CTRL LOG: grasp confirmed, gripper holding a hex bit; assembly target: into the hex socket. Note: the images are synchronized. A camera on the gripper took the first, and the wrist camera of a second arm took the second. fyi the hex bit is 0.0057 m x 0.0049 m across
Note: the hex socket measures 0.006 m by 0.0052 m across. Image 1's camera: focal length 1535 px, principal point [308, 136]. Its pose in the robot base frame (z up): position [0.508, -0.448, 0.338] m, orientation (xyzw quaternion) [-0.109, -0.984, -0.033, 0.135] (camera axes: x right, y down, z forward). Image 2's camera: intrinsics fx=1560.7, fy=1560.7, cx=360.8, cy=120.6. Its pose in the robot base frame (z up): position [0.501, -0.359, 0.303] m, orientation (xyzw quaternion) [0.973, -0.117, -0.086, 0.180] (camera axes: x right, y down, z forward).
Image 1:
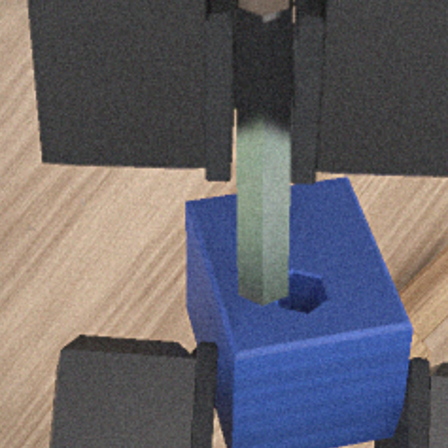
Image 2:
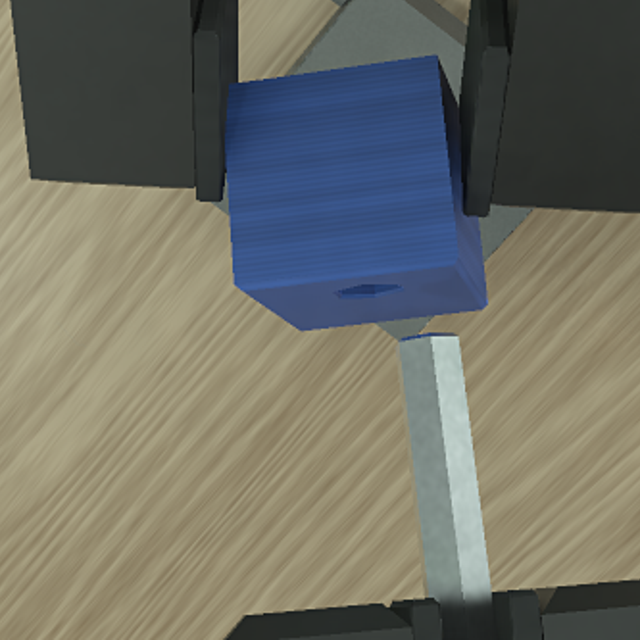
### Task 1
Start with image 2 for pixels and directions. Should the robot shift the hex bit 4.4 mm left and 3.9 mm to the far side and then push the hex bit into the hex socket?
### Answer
No. Twist the hex bit 15° counterclockwise, as seen from its tail end. Then make that move, and slide it straight in.
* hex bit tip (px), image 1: [263, 287]
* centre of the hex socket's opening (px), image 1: [300, 290]
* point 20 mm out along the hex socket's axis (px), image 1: [308, 146]
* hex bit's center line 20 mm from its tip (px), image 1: [263, 136]
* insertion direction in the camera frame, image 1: [-0.04, 0.76, 0.65]
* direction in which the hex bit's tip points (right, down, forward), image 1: [-0.02, 0.75, 0.66]
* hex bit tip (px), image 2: [426, 337]
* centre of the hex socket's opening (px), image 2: [369, 291]
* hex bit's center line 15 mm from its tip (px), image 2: [448, 523]
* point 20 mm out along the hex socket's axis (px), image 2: [390, 530]
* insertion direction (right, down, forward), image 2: [-0.09, -0.95, 0.29]
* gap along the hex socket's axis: 5.0 mm
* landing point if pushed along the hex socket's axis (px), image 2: [420, 277]
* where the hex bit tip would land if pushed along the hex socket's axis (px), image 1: [262, 321]
